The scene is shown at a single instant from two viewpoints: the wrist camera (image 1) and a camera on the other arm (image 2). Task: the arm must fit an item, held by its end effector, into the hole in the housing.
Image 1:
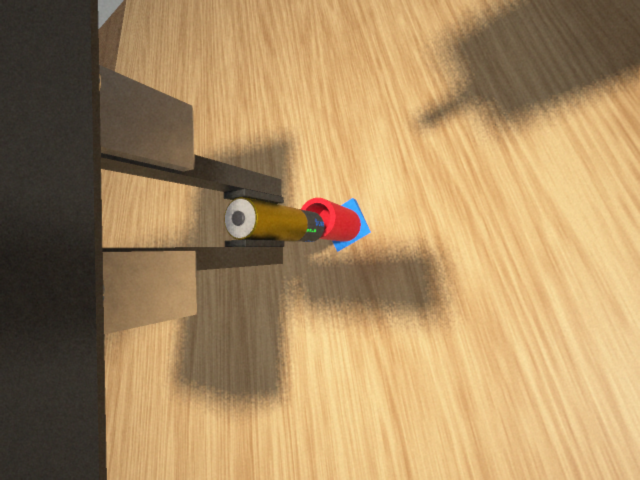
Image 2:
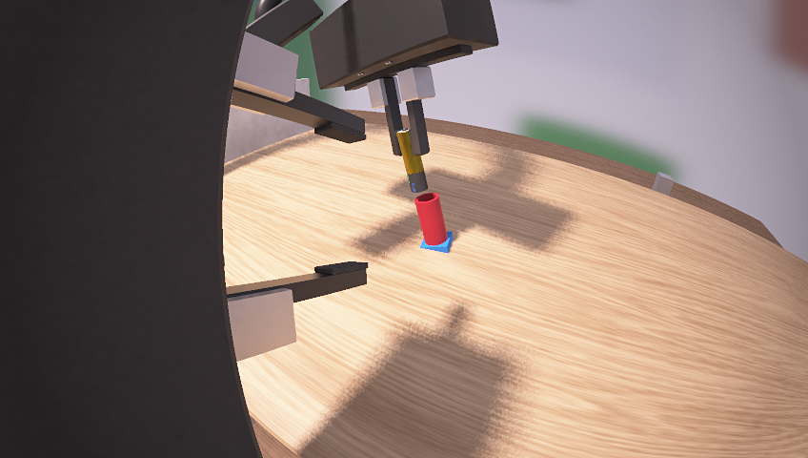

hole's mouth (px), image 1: (316, 217)
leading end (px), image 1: (311, 226)
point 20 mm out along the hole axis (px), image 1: (296, 212)
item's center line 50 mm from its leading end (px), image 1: (239, 218)
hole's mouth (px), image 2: (426, 197)
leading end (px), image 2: (419, 189)
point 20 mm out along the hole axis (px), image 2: (421, 175)
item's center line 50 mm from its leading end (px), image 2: (405, 130)
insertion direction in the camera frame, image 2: [0.24, 0.86, 0.45]
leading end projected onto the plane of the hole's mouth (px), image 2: (421, 197)
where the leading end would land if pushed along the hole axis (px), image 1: (317, 228)
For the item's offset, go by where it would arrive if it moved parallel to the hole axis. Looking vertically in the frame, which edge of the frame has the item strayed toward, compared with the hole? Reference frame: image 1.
The bottom edge
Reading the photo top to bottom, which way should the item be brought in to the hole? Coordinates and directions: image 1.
Toward the top
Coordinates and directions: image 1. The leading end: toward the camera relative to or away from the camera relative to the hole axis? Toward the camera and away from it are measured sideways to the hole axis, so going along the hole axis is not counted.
toward
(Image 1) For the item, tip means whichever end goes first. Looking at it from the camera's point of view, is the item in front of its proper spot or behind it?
front
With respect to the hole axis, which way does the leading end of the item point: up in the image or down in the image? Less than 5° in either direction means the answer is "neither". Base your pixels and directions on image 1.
neither
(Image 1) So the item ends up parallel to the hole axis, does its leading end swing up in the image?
no
